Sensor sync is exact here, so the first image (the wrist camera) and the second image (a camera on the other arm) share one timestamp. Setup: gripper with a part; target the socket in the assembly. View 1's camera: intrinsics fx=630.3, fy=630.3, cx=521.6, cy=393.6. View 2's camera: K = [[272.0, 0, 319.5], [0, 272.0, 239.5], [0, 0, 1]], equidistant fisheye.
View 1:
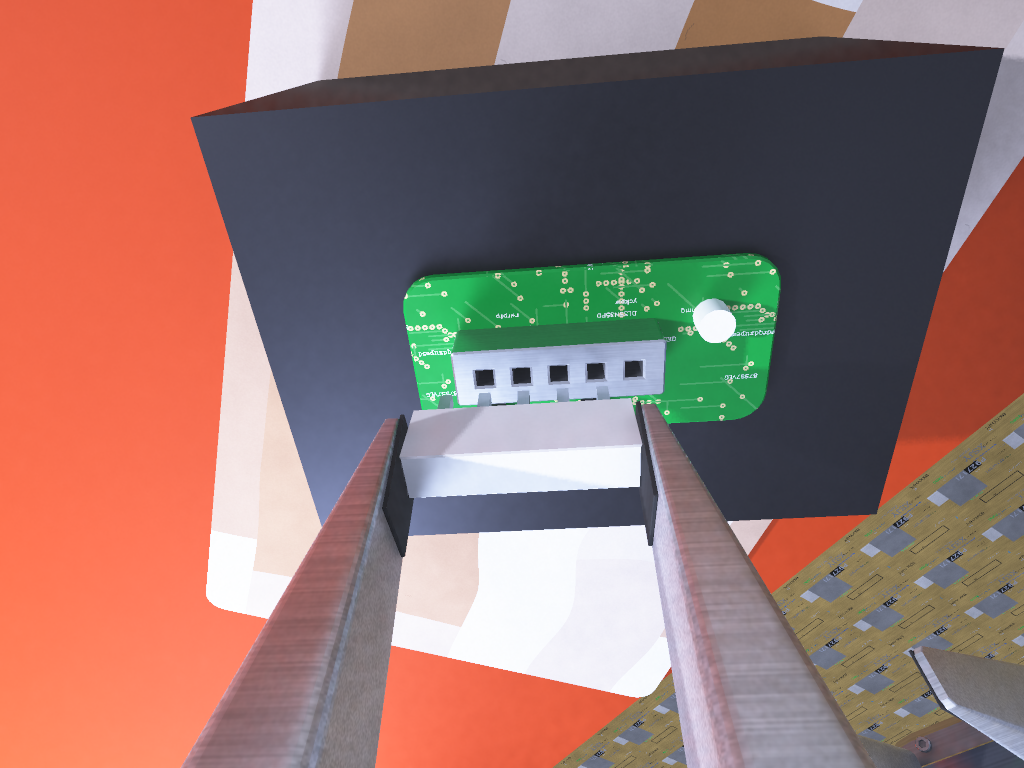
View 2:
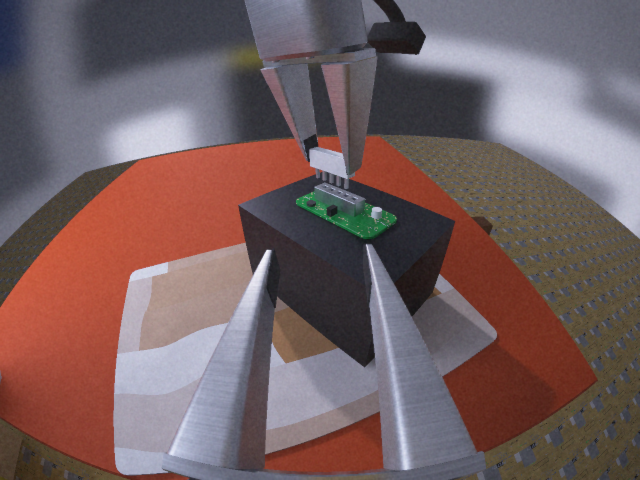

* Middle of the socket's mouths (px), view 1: [558, 374]
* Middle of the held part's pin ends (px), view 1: [523, 395]
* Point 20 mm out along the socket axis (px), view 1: [562, 426]
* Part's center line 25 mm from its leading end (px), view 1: [521, 470]
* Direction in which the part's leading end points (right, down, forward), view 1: [0.02, -0.51, 0.86]
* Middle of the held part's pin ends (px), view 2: [331, 182]
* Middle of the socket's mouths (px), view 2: [338, 192]
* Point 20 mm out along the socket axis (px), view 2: [339, 169]
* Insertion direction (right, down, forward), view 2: [0.02, 0.81, 0.58]
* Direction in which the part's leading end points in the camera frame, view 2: [0.02, 0.81, 0.58]
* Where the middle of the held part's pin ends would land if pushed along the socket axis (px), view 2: [331, 189]
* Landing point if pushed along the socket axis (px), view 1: [524, 380]
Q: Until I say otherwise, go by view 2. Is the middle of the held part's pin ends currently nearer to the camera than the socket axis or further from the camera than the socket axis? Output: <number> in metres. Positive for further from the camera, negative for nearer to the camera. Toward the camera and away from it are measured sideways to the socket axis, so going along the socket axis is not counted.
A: 0.0044
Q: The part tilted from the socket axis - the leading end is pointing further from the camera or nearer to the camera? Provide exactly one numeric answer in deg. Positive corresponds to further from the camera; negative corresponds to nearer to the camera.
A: 0.0
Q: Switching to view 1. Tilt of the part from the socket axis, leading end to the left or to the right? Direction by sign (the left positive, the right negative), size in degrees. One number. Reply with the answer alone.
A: 0.0
